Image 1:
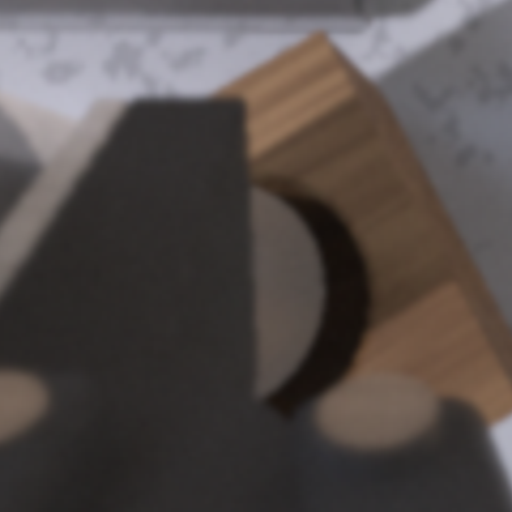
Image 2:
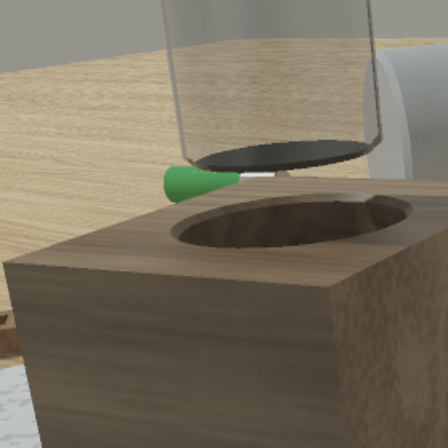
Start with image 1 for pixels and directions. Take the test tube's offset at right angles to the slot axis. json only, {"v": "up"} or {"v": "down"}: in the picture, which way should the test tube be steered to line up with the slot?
{"v": "down"}
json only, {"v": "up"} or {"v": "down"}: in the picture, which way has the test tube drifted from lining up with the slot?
{"v": "up"}
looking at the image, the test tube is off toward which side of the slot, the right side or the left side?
the left side
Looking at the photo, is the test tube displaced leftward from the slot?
Yes
